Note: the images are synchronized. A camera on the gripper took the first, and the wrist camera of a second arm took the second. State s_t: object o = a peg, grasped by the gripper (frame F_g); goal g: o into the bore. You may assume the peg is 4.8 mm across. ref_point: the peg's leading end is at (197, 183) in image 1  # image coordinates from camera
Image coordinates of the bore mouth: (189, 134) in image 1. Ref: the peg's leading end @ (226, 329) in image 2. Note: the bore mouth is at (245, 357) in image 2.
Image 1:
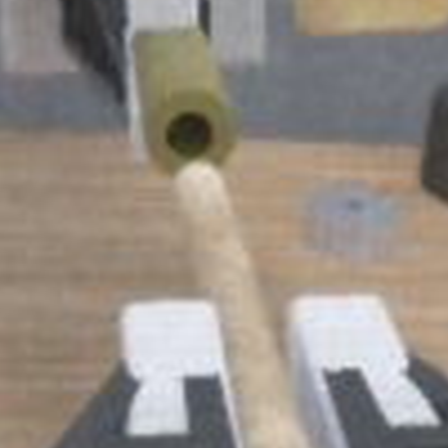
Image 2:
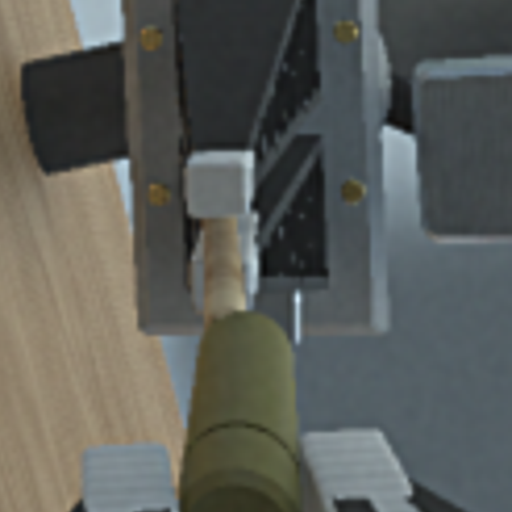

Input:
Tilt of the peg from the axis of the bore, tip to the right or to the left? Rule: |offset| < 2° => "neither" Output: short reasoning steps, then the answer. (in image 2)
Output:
Tip at (226, 329)
30 mm back along its center line: (221, 244)
If it were straight, that would be at (233, 251)
The difference has a component of 12.3 px to the left
At about 7.53 px/mm, that's 12.3 / 7.53 = 1.6 mm
Its tail end leans asin(1.6 / 30) = 3° that way, so its tip points to the right
Answer: Right
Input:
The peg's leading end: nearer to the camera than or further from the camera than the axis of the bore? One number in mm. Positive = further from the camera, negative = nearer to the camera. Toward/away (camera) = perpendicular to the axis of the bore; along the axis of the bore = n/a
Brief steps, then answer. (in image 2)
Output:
Image 2: tip at (226, 329), bore at (245, 357)
Image 1: tip at (197, 183), bore at (189, 134)
Let g be the gap along the axis, d the offset away from image 2's camera, and s the offset to the right in image 2
s ≈ -2.1 mm
In image 2 it looks 2.8 mm out along the axis: 0.35 g - 0.94 d - 0.02 s = 2.8
In image 1 it looks -0.4 mm across the axis (right is positive): -0.99 d + 0.1 s = -0.4
Solving: g = 8.4 mm, d = 0.2 mm
Answer: +0.2
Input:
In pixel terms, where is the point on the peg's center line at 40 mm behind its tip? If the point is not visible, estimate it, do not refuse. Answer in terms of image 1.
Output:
(265, 420)
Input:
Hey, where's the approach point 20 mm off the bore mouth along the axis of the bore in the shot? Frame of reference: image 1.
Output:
(207, 208)
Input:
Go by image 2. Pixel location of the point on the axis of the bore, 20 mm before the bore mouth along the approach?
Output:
(247, 295)
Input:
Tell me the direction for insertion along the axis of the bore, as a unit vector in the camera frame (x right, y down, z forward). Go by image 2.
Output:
[-0.12, 0.07, -0.99]
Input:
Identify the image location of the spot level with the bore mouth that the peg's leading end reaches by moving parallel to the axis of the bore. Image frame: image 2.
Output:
(224, 357)
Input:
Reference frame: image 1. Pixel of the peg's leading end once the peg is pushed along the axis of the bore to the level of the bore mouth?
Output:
(190, 154)
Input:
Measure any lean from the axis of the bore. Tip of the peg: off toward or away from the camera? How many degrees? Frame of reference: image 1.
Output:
Toward, 3°
